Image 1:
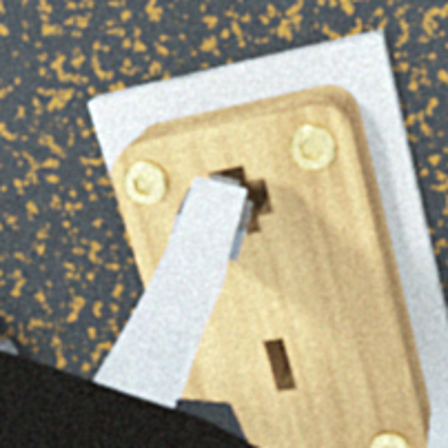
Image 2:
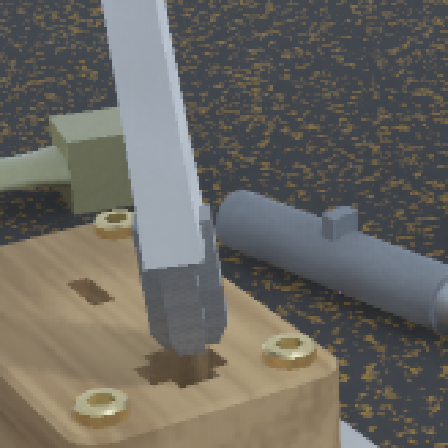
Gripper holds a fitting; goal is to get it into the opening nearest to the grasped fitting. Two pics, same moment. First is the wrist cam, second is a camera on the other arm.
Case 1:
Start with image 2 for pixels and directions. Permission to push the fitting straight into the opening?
Not yet. Tilt the fitting's back end 5 degrees to the right and 3 degrees away from the viewer, pivoting on its leading end. Roll it 28 degrees anticlockwise, as seen from its back end. Shift the fitting 0.002 m to the left and 0.001 m away from the viewer. Then push it straight in.
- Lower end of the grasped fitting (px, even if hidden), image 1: [220, 202]
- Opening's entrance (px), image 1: [234, 202]
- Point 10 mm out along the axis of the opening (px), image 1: [221, 224]
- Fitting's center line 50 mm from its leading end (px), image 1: [167, 336]
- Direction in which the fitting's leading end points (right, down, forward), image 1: [0.08, -0.32, 0.94]
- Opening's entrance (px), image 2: [181, 365]
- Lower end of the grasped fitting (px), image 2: [192, 340]
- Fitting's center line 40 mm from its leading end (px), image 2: [137, 23]
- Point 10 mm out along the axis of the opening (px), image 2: [175, 290]
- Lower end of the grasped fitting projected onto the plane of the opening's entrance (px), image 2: [194, 367]
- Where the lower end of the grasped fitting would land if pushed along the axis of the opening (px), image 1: [225, 195]

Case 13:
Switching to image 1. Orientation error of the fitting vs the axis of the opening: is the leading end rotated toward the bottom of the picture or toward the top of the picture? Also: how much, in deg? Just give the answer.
Down, 2 degrees

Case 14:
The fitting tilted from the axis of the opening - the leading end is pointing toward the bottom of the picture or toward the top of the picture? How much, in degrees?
Down, 2 degrees
